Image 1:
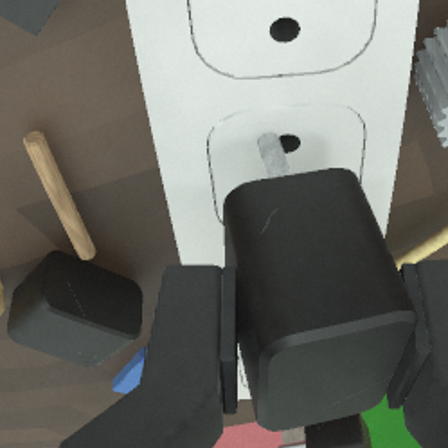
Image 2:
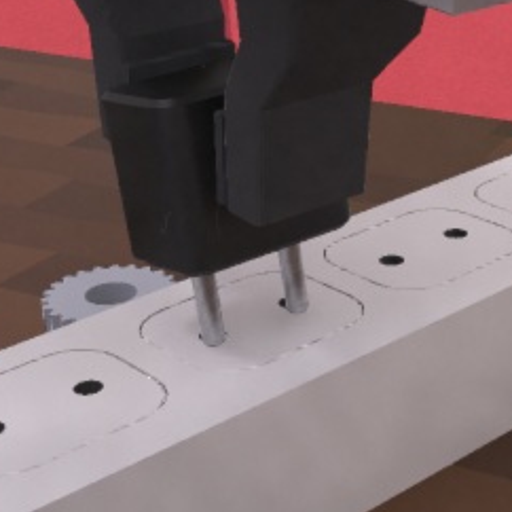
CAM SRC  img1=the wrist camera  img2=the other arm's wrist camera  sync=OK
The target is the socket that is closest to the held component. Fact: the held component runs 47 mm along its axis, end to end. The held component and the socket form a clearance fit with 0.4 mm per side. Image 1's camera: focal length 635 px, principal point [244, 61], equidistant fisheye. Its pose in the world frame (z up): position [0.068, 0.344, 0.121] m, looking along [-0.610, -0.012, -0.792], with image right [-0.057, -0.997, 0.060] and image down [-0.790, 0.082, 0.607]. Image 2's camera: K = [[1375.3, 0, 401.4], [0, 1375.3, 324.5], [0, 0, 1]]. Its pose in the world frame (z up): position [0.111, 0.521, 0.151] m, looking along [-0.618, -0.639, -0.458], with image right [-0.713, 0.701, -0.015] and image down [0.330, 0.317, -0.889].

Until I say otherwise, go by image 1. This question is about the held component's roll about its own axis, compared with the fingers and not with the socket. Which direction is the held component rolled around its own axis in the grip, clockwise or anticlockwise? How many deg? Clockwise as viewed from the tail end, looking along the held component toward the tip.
0.1° anticlockwise
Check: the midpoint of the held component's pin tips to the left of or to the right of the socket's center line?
left
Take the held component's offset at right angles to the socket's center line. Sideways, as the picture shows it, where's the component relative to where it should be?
Too far left
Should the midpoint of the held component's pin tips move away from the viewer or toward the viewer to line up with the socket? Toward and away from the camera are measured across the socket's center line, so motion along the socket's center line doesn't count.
away
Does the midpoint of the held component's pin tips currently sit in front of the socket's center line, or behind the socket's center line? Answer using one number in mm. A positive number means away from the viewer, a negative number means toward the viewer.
-2.7
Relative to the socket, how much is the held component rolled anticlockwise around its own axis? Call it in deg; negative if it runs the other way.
-3.3
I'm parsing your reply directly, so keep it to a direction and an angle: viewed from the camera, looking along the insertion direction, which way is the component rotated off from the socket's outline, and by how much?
clockwise 3.3°
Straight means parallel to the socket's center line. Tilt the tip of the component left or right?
Right
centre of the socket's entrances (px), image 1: [287, 176]
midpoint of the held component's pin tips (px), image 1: [266, 173]
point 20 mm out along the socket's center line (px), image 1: [299, 255]
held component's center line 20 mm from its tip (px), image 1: [291, 251]
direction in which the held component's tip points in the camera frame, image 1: [-0.20, -0.59, 0.78]
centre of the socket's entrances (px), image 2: [253, 318]
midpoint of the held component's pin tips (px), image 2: [257, 326]
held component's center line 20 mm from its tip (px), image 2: [240, 223]
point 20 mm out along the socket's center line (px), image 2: [246, 220]
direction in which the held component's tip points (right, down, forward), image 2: [0.11, 0.93, 0.36]
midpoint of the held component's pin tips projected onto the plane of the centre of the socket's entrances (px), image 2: [257, 330]
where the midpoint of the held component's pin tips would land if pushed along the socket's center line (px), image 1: [266, 170]
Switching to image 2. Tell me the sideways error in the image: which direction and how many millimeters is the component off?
Right, 0.7 mm
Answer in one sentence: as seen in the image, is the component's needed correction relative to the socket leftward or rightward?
Its needed correction is leftward.
